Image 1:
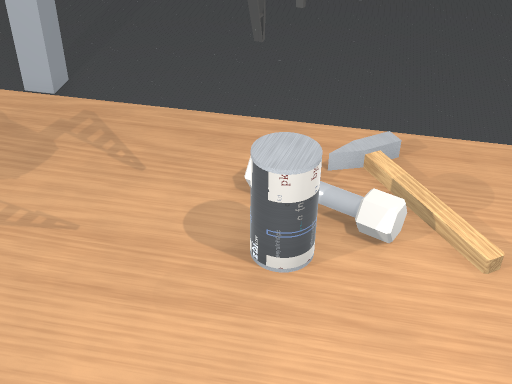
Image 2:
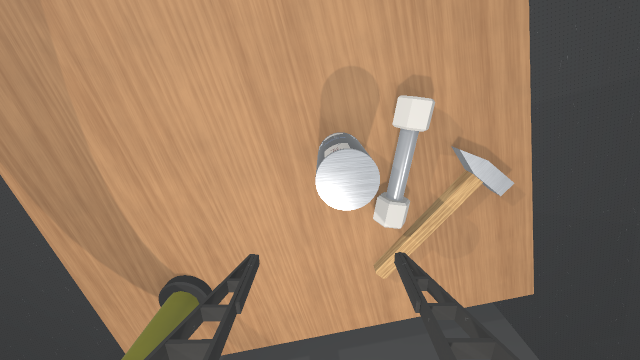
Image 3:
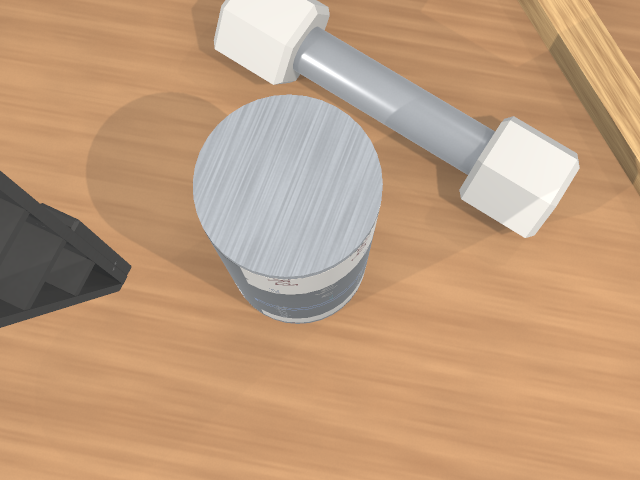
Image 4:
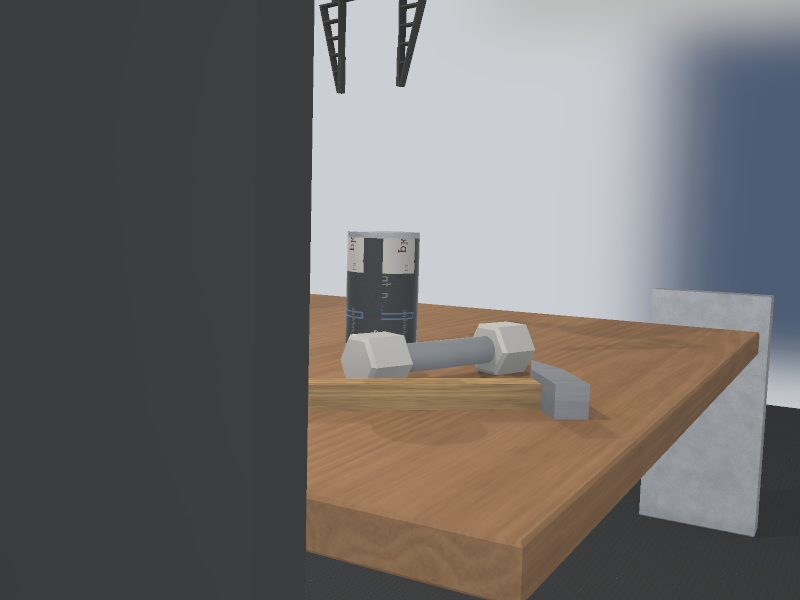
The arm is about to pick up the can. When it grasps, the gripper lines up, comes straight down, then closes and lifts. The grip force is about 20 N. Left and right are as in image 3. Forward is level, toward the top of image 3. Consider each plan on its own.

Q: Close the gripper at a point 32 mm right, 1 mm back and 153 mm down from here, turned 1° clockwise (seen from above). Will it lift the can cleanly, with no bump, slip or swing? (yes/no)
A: no

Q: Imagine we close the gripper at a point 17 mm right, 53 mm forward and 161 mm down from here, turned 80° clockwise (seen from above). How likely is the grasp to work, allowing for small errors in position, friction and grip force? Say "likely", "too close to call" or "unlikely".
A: unlikely

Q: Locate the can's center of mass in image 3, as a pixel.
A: [294, 226]

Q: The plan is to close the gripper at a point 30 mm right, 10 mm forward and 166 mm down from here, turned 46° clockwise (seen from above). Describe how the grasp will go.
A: A finger hits the can on the way in.

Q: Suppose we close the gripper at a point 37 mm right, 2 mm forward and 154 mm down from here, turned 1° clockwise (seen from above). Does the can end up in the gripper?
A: No.

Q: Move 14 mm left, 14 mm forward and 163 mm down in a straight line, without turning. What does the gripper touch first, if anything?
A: The can

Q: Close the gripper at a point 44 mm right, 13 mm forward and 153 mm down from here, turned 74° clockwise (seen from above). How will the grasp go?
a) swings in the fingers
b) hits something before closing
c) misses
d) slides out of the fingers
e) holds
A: b

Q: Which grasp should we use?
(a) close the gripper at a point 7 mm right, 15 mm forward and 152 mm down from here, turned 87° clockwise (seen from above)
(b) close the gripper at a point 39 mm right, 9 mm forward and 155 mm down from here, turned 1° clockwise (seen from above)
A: (a)

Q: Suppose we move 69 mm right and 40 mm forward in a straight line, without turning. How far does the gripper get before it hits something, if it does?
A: All the way

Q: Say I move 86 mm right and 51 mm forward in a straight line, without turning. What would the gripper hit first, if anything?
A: Nothing

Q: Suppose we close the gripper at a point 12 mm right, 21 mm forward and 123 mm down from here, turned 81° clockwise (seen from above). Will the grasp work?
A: No.

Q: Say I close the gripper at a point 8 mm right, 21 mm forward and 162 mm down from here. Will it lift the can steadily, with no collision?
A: Yes.

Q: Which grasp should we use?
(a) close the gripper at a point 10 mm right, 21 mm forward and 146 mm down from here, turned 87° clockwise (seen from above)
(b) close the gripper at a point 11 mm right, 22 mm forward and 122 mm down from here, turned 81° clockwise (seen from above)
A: (a)

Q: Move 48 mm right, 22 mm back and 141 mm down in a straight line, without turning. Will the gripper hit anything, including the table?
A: No
